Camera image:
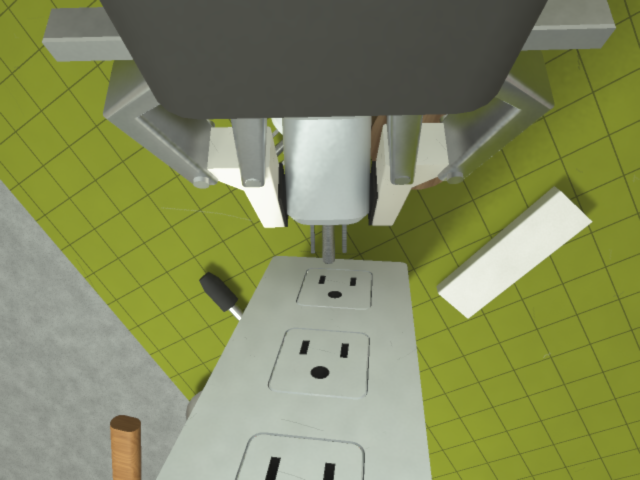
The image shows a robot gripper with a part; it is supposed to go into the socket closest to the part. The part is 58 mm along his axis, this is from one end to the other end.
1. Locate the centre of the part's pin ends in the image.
(328, 255)
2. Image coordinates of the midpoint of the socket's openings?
(336, 286)
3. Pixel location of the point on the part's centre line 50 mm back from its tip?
(326, 127)
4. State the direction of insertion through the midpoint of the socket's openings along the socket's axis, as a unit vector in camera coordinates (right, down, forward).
[0.01, 0.92, 0.40]
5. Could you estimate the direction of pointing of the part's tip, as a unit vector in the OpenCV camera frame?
[0.02, 0.93, 0.38]
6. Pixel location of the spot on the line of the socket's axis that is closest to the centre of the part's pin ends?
(336, 261)
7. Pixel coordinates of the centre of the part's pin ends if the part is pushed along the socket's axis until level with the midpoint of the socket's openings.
(328, 280)
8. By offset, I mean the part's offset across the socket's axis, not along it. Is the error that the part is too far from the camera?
Yes
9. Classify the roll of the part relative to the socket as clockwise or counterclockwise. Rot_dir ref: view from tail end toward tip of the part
Counterclockwise
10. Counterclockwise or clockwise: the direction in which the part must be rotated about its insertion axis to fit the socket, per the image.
clockwise
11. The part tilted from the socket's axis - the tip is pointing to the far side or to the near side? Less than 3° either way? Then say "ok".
ok
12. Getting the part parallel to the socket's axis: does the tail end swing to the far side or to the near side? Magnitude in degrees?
Near side, 1°
